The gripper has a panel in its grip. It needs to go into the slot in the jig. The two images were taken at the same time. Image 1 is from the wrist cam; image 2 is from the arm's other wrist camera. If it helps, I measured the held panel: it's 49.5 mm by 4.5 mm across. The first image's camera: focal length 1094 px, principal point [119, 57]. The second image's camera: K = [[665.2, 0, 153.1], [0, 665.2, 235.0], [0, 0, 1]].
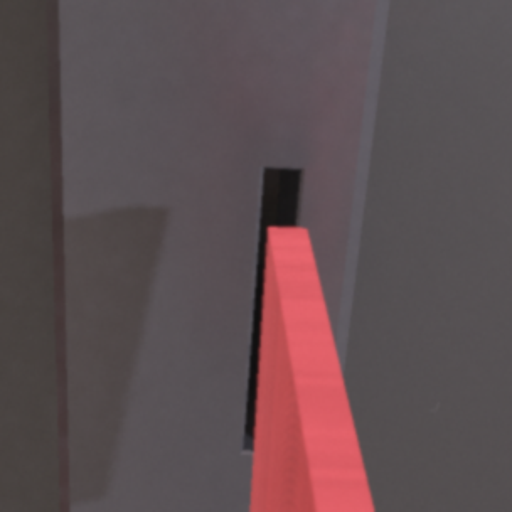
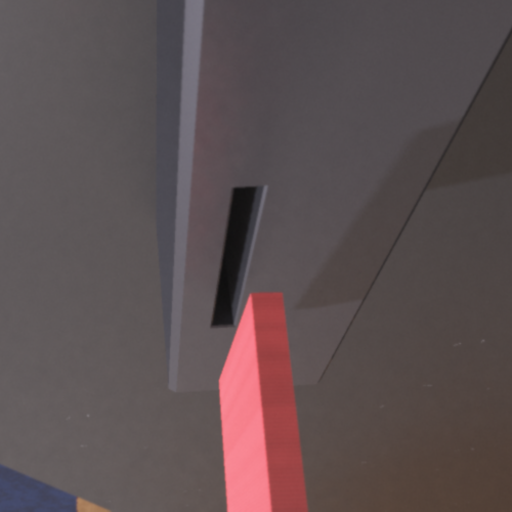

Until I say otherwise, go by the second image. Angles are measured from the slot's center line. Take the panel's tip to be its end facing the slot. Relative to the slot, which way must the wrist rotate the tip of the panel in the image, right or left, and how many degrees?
Left, 3 degrees
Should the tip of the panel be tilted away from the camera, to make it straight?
Yes
